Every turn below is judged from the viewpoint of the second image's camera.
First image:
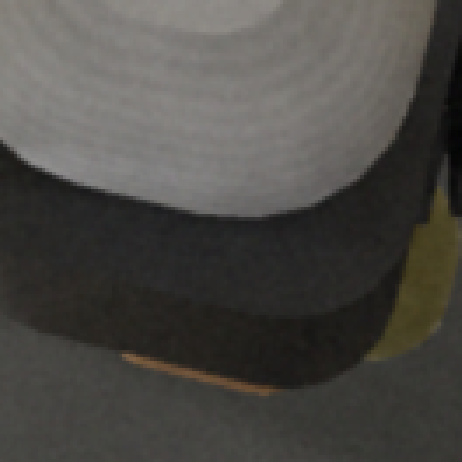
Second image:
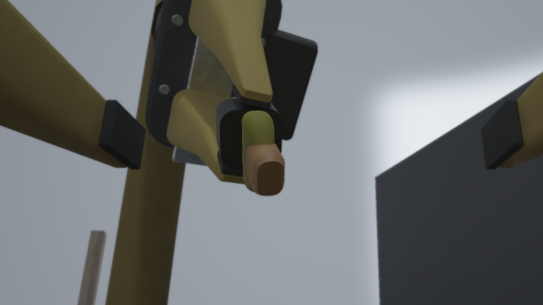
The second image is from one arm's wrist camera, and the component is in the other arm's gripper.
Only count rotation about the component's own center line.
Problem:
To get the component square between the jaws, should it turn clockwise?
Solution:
Yes
